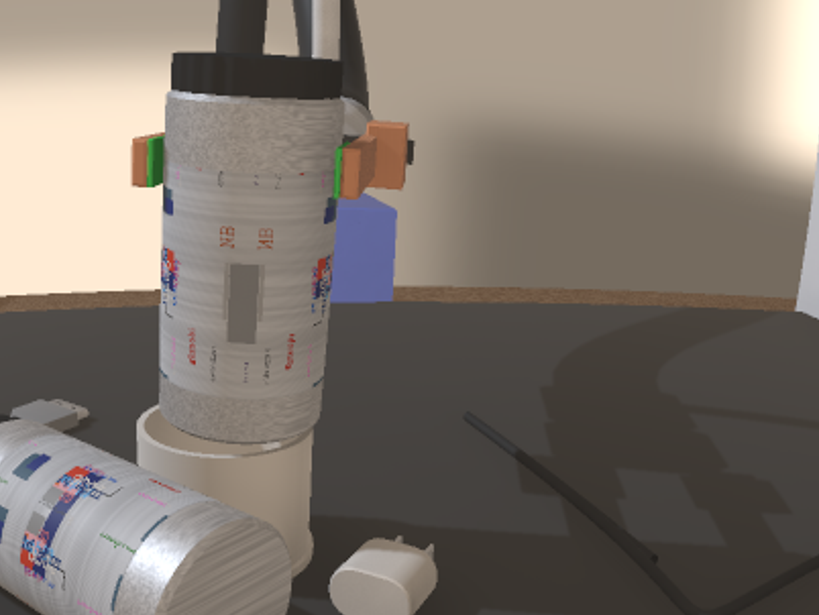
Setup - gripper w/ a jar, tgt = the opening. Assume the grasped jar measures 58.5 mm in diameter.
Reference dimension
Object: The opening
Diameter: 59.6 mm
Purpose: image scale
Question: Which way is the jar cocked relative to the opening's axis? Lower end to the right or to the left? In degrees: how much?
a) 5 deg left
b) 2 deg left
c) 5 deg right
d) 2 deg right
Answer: b
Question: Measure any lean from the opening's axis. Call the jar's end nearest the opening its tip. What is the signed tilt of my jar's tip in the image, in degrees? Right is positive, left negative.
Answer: -2°
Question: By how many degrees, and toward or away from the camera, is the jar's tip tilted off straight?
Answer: 3 degrees, away from the camera.
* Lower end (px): x=239, y=412
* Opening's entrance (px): x=224, y=422
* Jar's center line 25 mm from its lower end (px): x=242, y=347
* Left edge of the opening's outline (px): x=144, y=422
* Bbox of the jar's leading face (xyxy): [164, 383, 313, 444]
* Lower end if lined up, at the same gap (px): x=224, y=410
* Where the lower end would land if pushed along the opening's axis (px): x=239, y=424
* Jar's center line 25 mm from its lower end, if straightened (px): x=240, y=346
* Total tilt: 4 deg
